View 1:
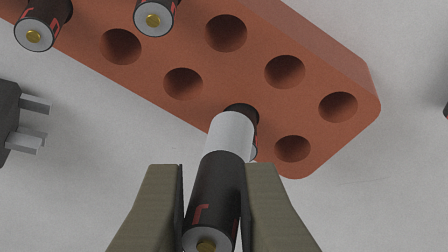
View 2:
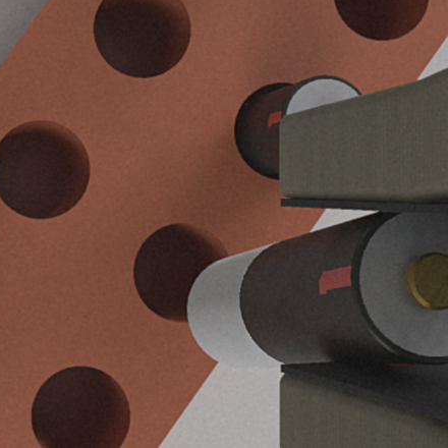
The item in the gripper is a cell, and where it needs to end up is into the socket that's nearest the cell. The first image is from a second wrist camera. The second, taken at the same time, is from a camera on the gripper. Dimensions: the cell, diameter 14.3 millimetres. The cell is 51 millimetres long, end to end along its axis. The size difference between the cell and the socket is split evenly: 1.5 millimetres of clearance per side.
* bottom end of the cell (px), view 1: (232, 128)
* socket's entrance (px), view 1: (225, 33)
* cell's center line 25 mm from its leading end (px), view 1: (221, 179)
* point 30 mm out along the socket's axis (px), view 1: (224, 76)
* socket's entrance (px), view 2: (182, 272)
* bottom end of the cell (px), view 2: (240, 312)
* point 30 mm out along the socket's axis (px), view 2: (227, 280)
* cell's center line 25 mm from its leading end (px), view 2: (317, 299)
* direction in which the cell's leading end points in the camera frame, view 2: [-0.10, 0.17, 0.98]
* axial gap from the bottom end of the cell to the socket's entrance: 53 mm
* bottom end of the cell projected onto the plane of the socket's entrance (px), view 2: (157, 289)
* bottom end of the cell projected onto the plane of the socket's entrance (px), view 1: (232, 43)
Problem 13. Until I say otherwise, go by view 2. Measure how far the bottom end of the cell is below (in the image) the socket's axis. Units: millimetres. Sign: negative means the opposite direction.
3
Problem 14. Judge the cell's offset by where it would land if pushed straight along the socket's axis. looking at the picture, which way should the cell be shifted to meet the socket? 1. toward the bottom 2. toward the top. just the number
2
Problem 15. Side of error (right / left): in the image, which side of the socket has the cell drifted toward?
Left
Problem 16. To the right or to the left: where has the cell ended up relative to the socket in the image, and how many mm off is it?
To the left, 4 mm
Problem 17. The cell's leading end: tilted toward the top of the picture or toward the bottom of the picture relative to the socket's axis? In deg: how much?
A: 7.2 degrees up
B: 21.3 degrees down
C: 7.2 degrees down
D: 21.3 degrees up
C
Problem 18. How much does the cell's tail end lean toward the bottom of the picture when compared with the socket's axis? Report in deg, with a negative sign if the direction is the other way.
-7.2
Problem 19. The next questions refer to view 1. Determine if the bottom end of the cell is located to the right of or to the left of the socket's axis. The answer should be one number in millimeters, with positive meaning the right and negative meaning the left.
3
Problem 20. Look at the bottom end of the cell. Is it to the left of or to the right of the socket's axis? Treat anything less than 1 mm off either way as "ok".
right
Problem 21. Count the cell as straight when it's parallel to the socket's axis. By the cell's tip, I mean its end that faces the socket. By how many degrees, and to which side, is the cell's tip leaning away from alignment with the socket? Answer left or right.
7.2 degrees, right
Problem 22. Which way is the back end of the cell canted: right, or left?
It's canted left.
